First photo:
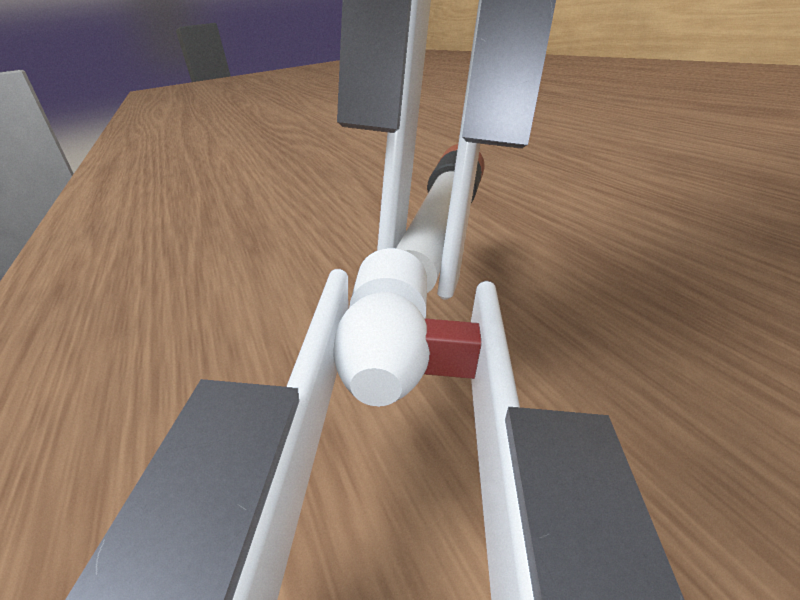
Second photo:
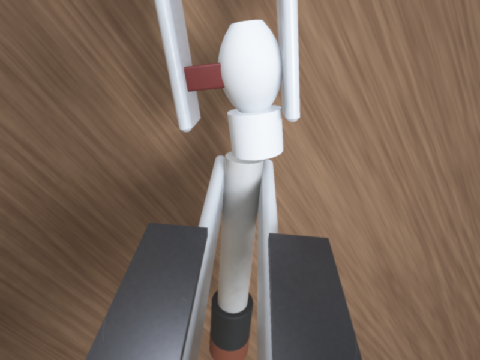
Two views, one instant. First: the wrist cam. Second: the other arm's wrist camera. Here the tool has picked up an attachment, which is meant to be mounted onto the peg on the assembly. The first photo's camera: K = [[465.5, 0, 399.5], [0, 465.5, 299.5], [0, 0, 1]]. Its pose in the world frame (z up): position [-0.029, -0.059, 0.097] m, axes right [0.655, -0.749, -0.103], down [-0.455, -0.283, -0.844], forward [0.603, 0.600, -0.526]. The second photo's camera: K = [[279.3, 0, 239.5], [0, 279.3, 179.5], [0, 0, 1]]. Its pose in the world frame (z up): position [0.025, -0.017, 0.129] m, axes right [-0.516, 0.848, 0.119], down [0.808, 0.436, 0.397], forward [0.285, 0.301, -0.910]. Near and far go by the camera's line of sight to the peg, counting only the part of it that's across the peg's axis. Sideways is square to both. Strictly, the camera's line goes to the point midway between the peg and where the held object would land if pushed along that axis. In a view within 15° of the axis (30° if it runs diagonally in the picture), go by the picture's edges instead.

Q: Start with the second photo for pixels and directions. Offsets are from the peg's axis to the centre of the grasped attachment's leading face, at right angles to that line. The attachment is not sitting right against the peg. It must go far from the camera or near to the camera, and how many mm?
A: Near to the camera, by 1.5 mm.
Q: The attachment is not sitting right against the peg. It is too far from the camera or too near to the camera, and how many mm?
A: Too far from the camera, by 1.5 mm.
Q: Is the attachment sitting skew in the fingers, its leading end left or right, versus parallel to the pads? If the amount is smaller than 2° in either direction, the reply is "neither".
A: neither
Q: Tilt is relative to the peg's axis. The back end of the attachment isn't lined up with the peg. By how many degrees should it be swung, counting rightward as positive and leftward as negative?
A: +10.3°
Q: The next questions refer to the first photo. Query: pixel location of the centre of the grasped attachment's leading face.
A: [392, 278]
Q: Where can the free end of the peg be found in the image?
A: [411, 273]
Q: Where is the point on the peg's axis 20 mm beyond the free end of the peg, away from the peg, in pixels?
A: [390, 318]
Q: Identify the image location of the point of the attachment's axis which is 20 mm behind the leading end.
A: [385, 327]
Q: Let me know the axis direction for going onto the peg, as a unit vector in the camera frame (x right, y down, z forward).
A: [0.24, -0.51, 0.82]
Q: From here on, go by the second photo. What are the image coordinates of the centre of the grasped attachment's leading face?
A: [257, 152]
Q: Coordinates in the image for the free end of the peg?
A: [244, 156]
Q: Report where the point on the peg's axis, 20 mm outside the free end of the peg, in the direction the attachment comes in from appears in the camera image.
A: [249, 94]
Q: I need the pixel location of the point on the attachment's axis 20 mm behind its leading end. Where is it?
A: [252, 89]
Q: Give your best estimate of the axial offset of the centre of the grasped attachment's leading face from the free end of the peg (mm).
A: 1.6
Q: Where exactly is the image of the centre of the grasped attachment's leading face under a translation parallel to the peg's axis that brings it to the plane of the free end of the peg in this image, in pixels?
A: [257, 156]
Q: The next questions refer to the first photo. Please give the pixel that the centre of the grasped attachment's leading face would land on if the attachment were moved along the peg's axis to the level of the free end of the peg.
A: [394, 275]
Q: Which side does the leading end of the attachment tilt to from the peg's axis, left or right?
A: Left
